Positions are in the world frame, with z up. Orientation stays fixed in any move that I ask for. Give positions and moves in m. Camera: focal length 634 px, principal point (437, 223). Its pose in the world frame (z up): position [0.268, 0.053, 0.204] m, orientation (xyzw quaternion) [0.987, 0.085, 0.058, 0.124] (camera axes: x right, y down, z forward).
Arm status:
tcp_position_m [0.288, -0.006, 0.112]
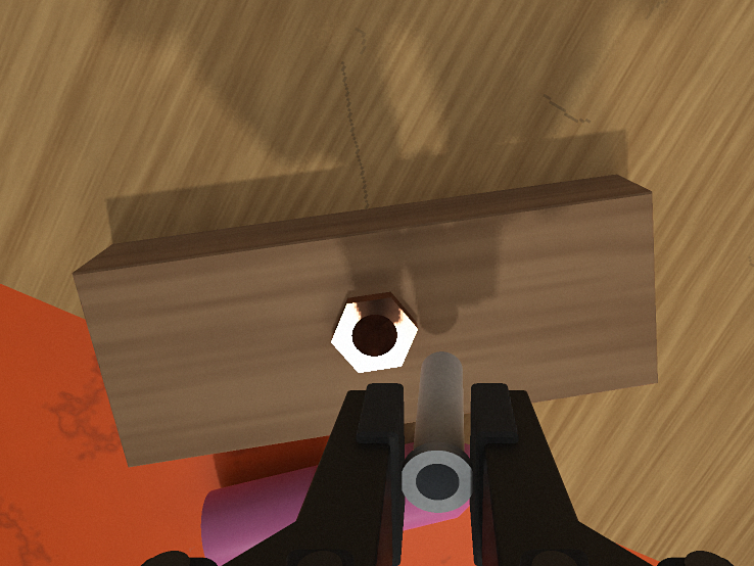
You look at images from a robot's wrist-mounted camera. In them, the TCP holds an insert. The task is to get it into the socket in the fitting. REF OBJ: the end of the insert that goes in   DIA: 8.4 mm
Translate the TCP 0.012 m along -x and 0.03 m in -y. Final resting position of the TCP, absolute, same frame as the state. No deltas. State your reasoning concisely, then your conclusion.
Now at [0.288, -0.006, 0.112]
Move by [-0.012, -0.030, 0.000]
x: 0.288 - 0.012 = 0.276
y: -0.006 - 0.030 = -0.036
z: 0.112 + 0.000 = 0.112
So: [0.276, -0.036, 0.112]

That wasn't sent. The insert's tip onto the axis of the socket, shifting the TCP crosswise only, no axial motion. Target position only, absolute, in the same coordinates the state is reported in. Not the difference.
[0.274, -0.005, 0.112]
